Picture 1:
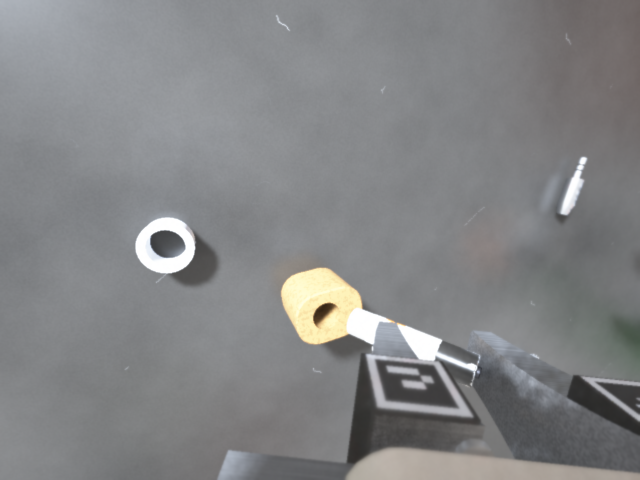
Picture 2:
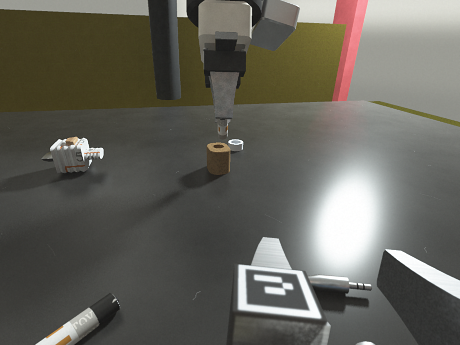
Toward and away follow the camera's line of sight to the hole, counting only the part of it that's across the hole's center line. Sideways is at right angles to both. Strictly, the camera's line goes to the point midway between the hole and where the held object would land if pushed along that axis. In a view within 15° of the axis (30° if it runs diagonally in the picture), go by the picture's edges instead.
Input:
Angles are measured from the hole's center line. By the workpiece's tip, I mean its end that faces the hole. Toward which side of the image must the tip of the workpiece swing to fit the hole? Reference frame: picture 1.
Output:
Right
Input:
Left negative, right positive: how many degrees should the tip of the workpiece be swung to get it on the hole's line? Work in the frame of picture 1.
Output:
24°
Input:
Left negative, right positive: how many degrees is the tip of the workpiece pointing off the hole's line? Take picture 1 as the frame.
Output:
-24°
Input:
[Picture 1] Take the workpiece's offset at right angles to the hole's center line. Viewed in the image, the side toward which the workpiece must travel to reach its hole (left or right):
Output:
Left
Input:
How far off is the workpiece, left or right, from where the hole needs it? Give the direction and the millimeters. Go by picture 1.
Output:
7.0 mm right
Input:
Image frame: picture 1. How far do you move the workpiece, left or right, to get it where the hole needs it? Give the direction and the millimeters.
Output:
7.0 mm left
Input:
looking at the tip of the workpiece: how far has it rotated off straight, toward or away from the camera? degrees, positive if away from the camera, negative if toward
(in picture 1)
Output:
-26°
